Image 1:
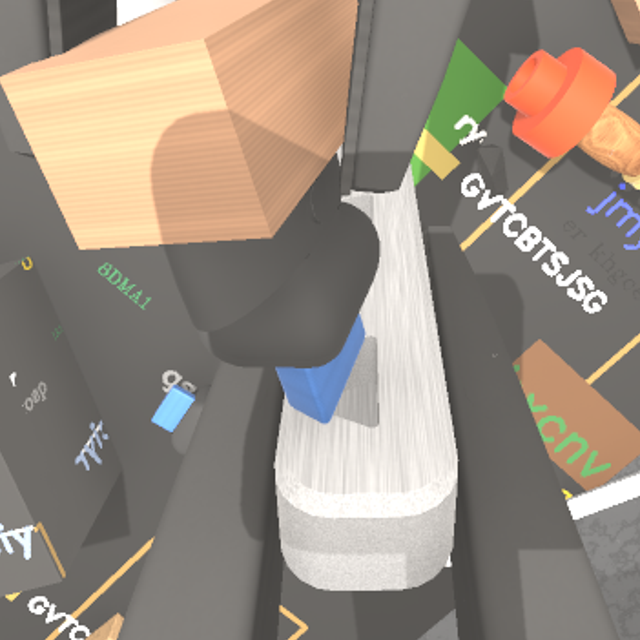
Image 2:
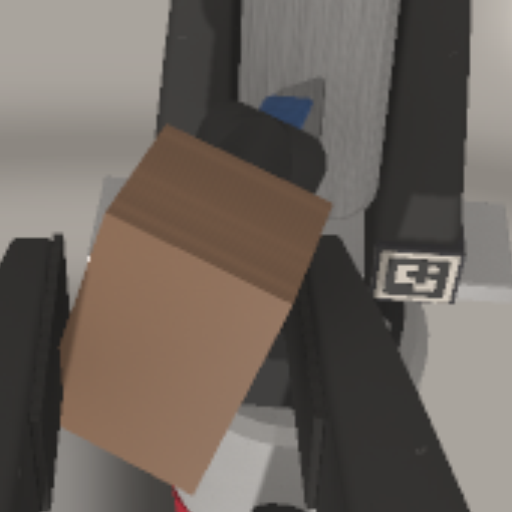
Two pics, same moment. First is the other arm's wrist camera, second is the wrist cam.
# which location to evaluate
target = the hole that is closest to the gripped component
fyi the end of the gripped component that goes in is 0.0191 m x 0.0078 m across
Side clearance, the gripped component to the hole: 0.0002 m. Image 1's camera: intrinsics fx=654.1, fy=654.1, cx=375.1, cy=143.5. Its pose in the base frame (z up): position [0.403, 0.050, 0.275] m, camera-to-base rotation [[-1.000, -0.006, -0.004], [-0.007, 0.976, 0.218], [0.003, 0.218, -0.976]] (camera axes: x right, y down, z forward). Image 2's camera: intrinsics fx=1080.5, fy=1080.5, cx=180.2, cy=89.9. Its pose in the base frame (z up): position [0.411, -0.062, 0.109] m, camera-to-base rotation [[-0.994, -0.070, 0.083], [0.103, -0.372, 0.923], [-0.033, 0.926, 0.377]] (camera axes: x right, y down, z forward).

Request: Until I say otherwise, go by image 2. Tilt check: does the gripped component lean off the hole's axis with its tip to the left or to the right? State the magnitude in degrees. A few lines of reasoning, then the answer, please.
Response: Tip at [275, 131]
50 mm back along its center line: [173, 324]
If it were straight, that would be at [259, 346]
The difference has a component of 87.8 px to the left
At about 7.51 px/mm, that's 87.8 / 7.51 = 11.7 mm
Its tail end leans asin(11.7 / 50) = 14° that way, so its tip points to the right
Answer: 14° right
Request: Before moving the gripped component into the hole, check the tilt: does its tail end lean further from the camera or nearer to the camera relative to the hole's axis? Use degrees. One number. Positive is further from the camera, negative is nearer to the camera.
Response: -2
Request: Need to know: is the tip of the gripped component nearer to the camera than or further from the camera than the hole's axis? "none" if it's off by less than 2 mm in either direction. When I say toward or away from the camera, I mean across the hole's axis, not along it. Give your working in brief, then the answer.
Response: Image 2: tip at [275, 131], hole at [297, 124]
Image 1: tip at [326, 376], hole at [351, 378]
Let g be the gap along the axis, d the offset away from image 2's camera, and s the offset to the right in image 2
s ≈ -3.7 mm
In image 2 it looks 1.4 mm out along the axis: 0.56 g + 0.83 d + 0.01 s = 1.4
In image 1 it looks 0.4 mm out along the axis: 0.73 g - 0.68 d - 0.02 s = 0.4
Solving: g = 1.3 mm, d = 0.9 mm
Answer: none
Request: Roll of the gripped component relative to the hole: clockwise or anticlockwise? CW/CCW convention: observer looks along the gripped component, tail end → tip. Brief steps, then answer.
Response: Across its tip, its midline runs from [255, 122] to [295, 140]
Matched to the hole, that would run from [254, 127] to [296, 135]
So it's rolled about 17° clockwise
Answer: clockwise
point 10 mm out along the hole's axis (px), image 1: [350, 325]
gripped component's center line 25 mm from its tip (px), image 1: [279, 237]
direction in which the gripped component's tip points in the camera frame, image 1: [0.23, 0.90, 0.37]
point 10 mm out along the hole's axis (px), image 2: [296, 158]
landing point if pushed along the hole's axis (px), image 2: [275, 127]
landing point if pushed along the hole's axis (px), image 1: [326, 382]
